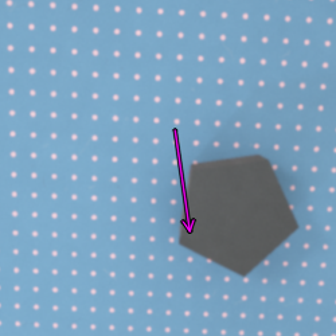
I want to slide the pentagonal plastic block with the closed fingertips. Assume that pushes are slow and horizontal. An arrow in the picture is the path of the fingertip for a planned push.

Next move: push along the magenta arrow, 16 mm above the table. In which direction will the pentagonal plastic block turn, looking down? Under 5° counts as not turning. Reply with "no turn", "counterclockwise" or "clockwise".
counterclockwise
